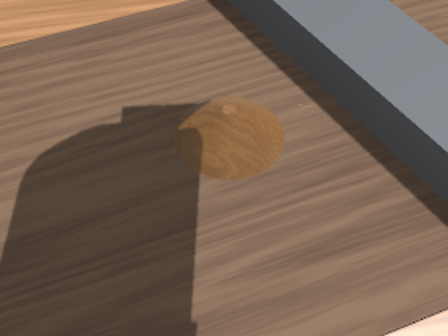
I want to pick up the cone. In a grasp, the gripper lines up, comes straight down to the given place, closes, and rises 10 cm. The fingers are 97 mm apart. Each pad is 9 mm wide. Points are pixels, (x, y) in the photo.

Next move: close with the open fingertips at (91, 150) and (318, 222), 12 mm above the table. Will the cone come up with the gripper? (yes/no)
no
